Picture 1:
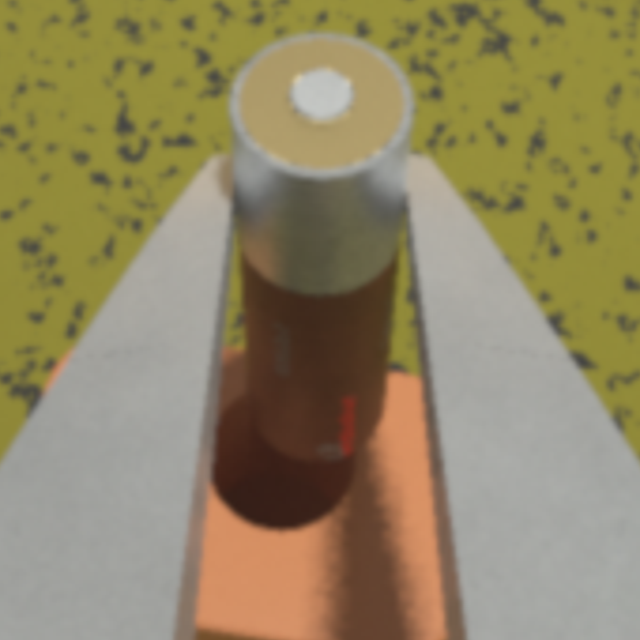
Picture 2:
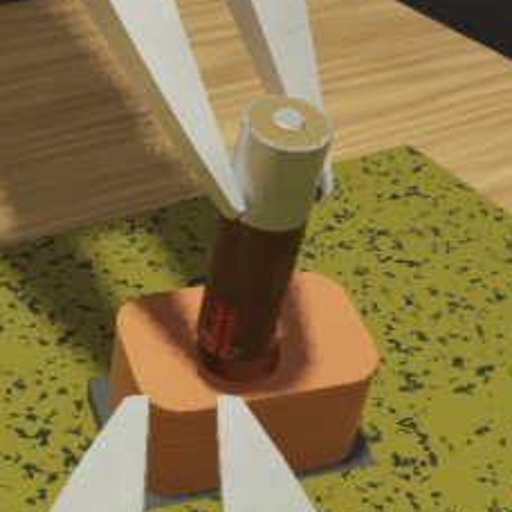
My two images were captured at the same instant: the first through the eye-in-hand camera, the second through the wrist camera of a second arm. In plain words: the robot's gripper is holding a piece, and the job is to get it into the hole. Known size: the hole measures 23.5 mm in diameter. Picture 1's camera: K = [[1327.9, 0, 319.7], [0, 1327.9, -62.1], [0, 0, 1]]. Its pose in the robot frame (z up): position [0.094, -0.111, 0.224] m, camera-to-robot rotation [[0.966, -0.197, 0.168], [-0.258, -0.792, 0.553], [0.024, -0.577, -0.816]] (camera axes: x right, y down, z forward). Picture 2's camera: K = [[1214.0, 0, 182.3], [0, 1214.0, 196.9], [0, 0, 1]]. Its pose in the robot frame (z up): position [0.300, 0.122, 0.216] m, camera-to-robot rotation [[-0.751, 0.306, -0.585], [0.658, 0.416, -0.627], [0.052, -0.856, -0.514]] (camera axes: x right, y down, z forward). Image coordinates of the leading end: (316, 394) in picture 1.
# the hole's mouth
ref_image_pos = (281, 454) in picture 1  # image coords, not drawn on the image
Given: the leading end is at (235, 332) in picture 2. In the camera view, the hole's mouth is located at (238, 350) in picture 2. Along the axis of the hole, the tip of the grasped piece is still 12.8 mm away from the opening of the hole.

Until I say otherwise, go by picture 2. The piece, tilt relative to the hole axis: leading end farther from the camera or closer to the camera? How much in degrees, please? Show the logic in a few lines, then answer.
Leading end at (235, 332)
50 mm back along its center line: (271, 188)
If it were straight, that would be at (263, 189)
The difference has a component of 2.3 px farther from the camera
At about 2.68 px/mm, that's 2.3 / 2.68 = 0.9 mm
Its rear end leans asin(0.9 / 50) = 1° that way, so its leading end points closer to the camera
Final answer: 1° closer

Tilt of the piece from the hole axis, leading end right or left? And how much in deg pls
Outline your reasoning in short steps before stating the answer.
Leading end at (235, 332)
50 mm back along its center line: (271, 188)
If it were straight, that would be at (263, 189)
The difference has a component of 7.8 px right
At about 4.23 px/mm, that's 7.8 / 4.23 = 1.8 mm
Its rear end leans asin(1.8 / 50) = 2° that way, so its leading end points left
Final answer: 2° left

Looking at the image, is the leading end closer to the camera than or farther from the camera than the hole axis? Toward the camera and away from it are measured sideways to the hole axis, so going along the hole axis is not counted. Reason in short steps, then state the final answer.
Picture 2: leading end at (235, 332), hole at (238, 350)
Picture 1: leading end at (316, 394), hole at (281, 454)
Let g be the gap along the axis, d the offset away from picture 2's camera, and s the offset to the right in picture 2
s ≈ -1.9 mm
In picture 2 it looks 4.4 mm out along the axis: 0.68 g + 0.73 d = 4.4
In picture 1 it looks 8.8 mm out along the axis: 0.41 g - 0.77 d + 0.5 s = 8.8
Solving: g = 12.8 mm, d = -5.9 mm
Final answer: Closer
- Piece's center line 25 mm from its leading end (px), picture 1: (318, 307)
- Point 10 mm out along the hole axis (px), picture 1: (283, 425)
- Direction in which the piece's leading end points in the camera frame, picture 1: [-0.01, 0.72, 0.70]
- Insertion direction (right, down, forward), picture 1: [-0.05, 0.71, 0.70]
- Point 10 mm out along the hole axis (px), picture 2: (243, 325)
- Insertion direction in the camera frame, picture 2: [-0.11, 0.75, 0.65]
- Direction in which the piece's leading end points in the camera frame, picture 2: [-0.15, 0.76, 0.64]
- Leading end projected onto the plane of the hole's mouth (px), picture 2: (228, 364)
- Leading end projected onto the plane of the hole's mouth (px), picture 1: (313, 432)

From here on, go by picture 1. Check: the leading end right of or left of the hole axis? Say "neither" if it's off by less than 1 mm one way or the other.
Right
